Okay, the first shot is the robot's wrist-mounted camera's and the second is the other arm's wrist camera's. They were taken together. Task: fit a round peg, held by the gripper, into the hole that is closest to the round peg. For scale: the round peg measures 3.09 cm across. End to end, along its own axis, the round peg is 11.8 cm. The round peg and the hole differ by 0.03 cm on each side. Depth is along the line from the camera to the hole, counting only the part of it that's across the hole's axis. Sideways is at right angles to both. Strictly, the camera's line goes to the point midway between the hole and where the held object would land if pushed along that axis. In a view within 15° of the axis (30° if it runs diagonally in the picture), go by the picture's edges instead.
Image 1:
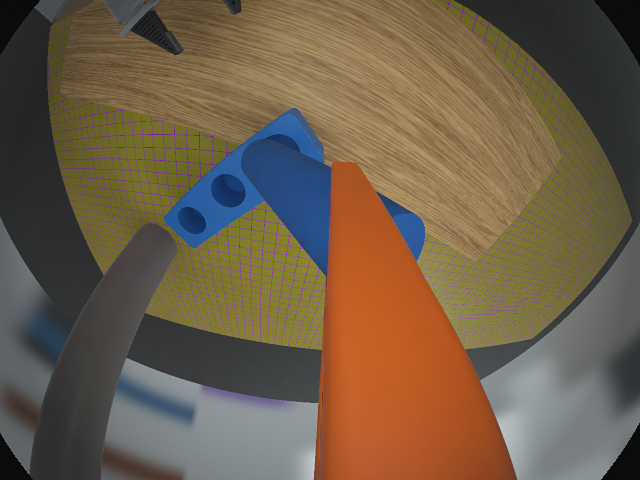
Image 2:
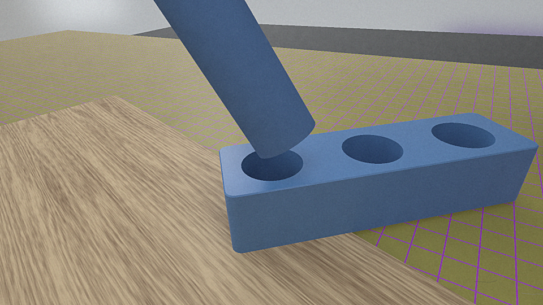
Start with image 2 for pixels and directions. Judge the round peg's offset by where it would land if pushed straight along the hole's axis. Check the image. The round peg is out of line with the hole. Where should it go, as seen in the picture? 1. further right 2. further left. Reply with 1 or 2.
2
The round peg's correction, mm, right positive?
-7.4 mm
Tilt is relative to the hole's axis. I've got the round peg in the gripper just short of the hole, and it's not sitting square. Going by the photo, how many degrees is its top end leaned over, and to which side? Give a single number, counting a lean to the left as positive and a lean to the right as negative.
29°
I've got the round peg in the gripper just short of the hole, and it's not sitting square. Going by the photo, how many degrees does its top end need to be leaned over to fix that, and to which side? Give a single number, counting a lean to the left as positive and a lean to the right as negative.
-29°
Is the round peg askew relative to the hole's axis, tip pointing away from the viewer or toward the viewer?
toward
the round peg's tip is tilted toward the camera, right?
yes
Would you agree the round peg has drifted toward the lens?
Yes
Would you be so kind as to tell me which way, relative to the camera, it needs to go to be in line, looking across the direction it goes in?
Away from the camera
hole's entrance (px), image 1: [278, 154]
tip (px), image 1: [263, 160]
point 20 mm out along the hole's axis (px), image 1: [273, 163]
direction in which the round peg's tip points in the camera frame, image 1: [-0.47, -0.52, 0.71]
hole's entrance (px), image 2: [272, 163]
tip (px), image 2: [286, 138]
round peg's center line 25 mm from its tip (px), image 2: [258, 93]
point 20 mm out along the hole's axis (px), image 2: [270, 127]
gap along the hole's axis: 15.7 mm
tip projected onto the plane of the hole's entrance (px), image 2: [287, 166]
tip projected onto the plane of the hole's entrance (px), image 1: [267, 153]
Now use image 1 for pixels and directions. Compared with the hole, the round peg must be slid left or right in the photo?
Right
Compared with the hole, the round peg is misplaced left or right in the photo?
Left
